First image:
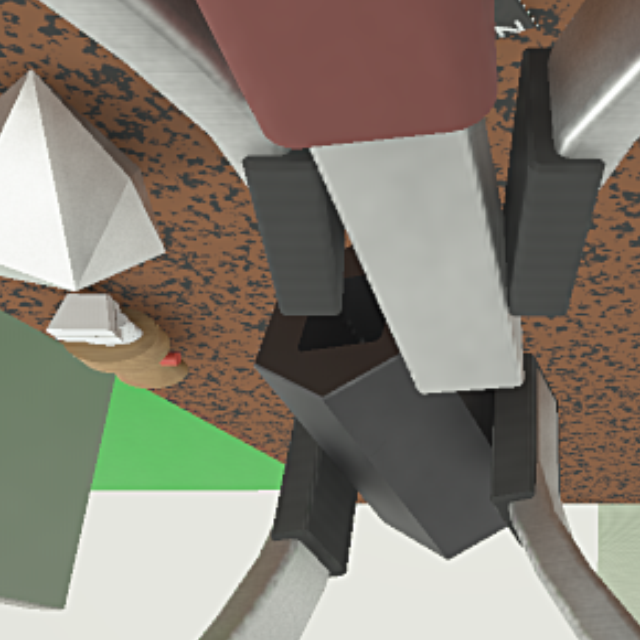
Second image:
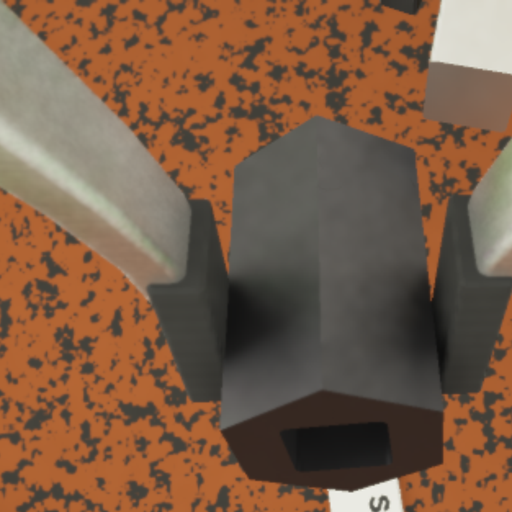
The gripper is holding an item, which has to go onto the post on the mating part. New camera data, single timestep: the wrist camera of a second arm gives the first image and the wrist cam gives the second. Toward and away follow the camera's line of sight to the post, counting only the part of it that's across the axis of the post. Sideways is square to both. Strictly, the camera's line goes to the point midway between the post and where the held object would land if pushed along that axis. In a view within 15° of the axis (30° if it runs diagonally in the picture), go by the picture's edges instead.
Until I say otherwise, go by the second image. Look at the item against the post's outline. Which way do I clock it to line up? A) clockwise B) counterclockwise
A
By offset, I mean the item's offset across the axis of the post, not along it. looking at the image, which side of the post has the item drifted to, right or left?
left
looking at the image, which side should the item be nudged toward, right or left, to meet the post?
right
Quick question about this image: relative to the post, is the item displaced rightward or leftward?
It's displaced leftward.
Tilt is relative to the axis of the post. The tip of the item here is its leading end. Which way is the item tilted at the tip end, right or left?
Left
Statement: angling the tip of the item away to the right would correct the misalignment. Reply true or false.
true
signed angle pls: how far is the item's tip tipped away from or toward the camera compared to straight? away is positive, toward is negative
+15°
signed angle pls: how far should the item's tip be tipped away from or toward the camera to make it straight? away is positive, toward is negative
-15°
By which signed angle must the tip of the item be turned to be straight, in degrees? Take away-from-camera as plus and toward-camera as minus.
-15°
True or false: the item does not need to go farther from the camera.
True
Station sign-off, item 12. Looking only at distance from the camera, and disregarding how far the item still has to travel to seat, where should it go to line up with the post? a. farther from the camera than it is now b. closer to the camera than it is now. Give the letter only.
b
